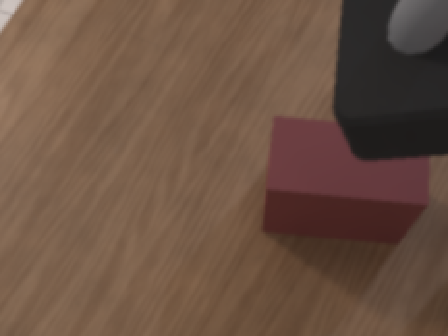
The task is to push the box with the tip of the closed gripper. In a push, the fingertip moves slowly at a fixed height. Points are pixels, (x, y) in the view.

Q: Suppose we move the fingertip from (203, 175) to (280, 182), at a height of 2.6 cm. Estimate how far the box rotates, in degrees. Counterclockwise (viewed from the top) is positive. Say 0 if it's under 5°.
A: 0
